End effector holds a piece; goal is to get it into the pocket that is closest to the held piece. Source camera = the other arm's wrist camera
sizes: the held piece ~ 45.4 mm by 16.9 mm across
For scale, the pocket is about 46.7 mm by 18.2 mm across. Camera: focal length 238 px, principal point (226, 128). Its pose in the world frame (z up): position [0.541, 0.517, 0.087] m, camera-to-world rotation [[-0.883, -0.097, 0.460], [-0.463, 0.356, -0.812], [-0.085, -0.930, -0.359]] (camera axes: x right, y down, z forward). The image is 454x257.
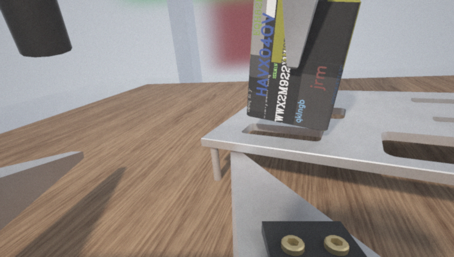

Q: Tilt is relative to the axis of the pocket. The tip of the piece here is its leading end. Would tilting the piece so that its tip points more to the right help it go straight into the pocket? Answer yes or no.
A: yes
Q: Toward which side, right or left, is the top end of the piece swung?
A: right
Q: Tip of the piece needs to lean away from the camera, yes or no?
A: No
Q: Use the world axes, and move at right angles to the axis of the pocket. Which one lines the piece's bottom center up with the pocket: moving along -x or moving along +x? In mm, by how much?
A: +x, 3 mm
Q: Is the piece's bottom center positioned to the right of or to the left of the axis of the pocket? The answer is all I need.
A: Right
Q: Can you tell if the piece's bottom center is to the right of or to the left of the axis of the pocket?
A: Right
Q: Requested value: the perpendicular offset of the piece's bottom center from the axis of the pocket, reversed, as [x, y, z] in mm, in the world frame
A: [3.4, -0.1, 0.0]
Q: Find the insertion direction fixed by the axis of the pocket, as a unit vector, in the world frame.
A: [0.00, 0.00, -1.00]
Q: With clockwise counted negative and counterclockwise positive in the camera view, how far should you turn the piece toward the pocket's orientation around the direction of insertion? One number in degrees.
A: -5°
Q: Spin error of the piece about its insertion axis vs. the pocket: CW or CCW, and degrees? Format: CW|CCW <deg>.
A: CCW 5
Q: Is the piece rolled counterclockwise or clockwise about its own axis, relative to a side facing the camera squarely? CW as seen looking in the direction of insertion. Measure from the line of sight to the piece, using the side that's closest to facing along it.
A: Clockwise
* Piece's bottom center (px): (286, 117)
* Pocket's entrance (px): (281, 131)
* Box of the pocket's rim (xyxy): [239, 122, 324, 142]
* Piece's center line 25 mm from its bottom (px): (293, 75)
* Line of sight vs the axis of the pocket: 68°
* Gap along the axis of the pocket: 9 mm
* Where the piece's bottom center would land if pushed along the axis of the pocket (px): (286, 131)
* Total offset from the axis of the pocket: 3 mm
